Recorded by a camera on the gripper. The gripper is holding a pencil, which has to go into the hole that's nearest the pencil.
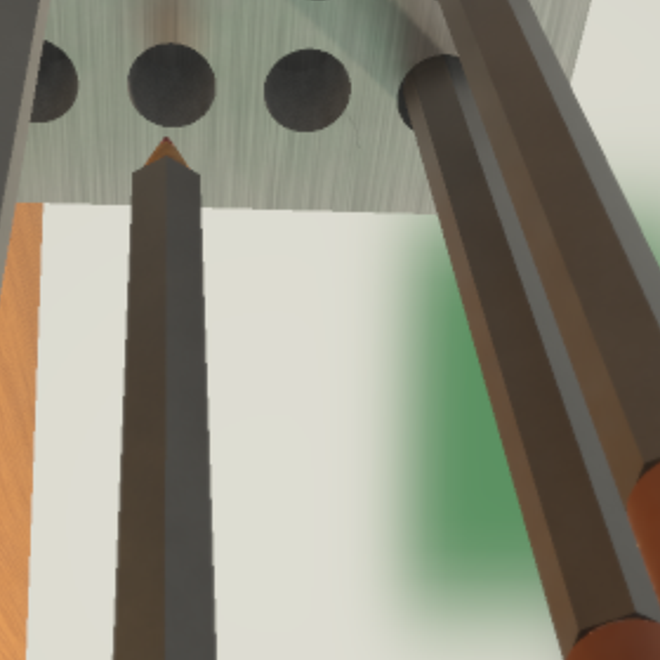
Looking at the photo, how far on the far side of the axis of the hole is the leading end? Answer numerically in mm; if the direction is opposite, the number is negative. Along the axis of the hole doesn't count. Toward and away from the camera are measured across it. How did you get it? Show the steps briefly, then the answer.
Leading end at [166, 140], hole at [171, 86]
Gap along the axis ≈ 11.9 mm
Pushed straight in, it lands at [166, 101]
Its miss has a component of 15.6 px to the far side
Scale that way ≈ 6.17 px/mm
Offset = 15.6 / 6.17 = 2.5 mm
Answer: 2.5
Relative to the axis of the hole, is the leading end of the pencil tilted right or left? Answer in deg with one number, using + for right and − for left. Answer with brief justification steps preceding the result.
Leading end at [166, 140]
50 mm back along its center line: [165, 347]
If it were straight, that would be at [165, 348]
The difference has a component of 0.8 px right
At about 8.43 px/mm, that's 0.8 / 8.43 = 0.1 mm
Its tail end leans asin(0.1 / 50) = 0° that way
Answer: 0
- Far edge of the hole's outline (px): [171, 127]
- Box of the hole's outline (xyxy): [127, 43, 215, 127]
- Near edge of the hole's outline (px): [172, 42]
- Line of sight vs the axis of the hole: 26°
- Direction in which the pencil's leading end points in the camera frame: [-0.06, -0.71, 0.70]
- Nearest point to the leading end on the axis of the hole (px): [171, 124]
